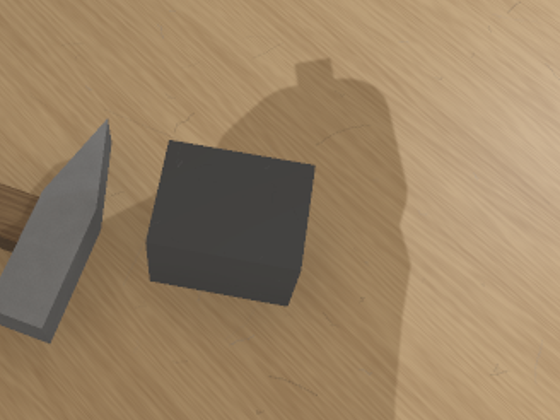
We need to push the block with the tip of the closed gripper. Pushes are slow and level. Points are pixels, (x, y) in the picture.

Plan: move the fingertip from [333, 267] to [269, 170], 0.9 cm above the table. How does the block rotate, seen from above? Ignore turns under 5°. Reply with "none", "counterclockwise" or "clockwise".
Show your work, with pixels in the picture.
In the picture, it goes mostly up.
The center of mass is at [229, 225]. Projected to the push's height, it's at [227, 239].
The push's line passes right of the center of mass.
Pushing up, right of the center of mass, turns it counterclockwise.
Answer: counterclockwise
